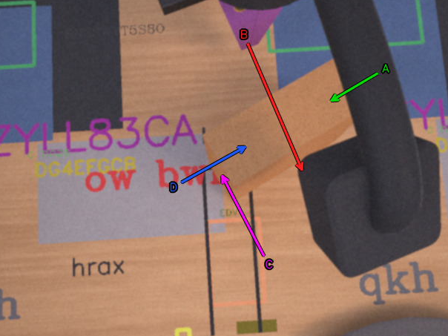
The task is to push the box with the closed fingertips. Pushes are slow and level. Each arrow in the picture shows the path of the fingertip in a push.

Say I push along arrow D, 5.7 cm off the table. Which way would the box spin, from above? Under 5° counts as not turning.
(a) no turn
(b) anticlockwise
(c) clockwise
a
